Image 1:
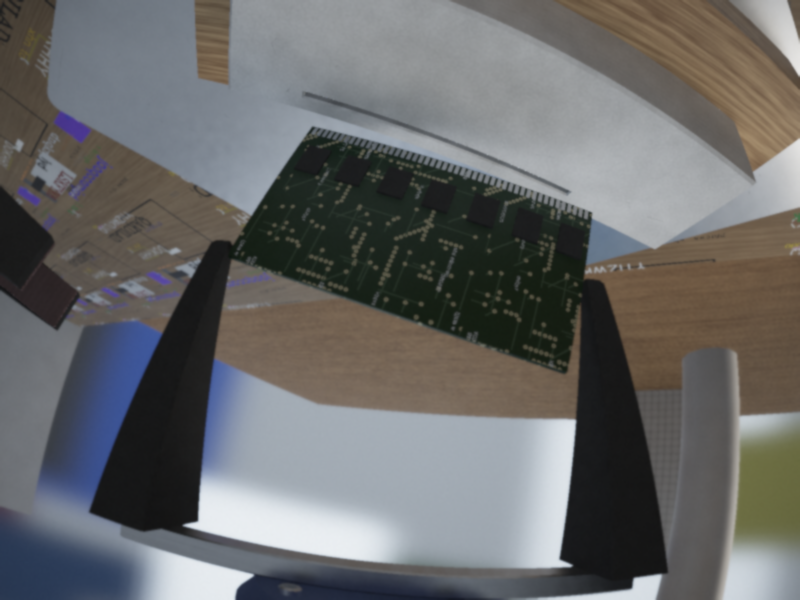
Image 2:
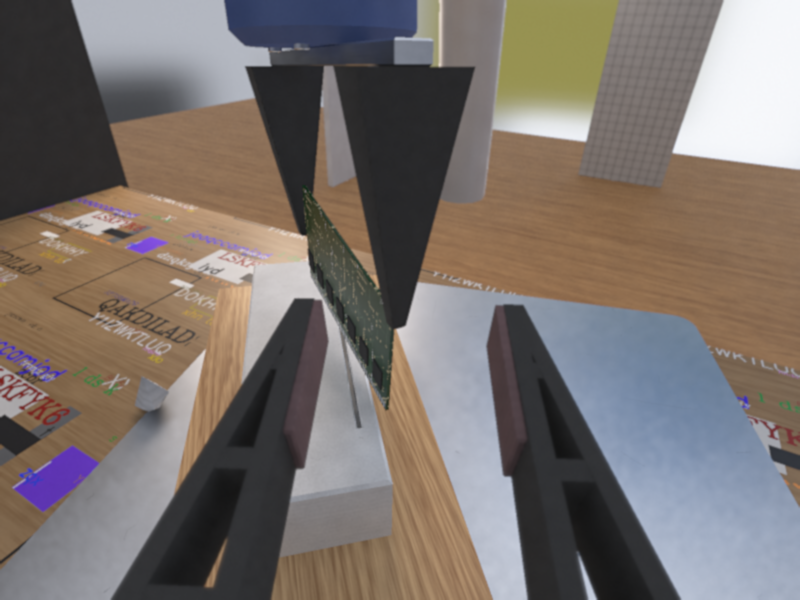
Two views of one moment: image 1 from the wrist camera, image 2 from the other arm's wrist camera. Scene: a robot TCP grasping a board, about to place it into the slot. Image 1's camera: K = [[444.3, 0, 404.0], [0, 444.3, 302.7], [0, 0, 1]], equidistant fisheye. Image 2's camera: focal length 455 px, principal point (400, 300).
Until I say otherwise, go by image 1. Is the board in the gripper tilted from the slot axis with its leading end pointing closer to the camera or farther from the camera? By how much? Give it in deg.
farther, 2 degrees

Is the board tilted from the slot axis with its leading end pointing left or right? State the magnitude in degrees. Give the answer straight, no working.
right, 9 degrees

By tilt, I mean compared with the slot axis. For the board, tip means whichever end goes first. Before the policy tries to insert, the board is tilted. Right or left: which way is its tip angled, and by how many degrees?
Right, 9 degrees

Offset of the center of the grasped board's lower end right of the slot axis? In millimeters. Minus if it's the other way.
2.9

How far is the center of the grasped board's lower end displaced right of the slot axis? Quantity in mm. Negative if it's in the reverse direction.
2.9

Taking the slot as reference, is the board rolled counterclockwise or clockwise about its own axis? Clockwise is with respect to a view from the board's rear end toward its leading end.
counterclockwise

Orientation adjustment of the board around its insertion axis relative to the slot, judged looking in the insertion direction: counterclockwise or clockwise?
clockwise
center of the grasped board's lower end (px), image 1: (449, 164)
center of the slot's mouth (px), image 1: (444, 141)
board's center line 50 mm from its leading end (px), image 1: (397, 292)
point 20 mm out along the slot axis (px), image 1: (436, 186)
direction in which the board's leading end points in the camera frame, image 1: [0.33, -0.84, 0.42]
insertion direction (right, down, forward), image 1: [0.18, -0.90, 0.40]
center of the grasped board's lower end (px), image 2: (344, 333)
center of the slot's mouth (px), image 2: (345, 352)
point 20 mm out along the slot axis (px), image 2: (343, 319)
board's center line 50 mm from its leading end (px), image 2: (341, 250)
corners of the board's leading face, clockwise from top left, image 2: (312, 279), (314, 278), (386, 405), (383, 406)
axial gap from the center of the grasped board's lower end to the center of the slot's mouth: 9.1 mm
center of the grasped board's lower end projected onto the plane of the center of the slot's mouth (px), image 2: (345, 348)
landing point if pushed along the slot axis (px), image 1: (453, 144)

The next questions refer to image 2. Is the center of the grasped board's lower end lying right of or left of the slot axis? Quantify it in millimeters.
left, 0.1 mm

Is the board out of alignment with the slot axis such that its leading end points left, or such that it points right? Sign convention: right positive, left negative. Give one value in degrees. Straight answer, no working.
-1
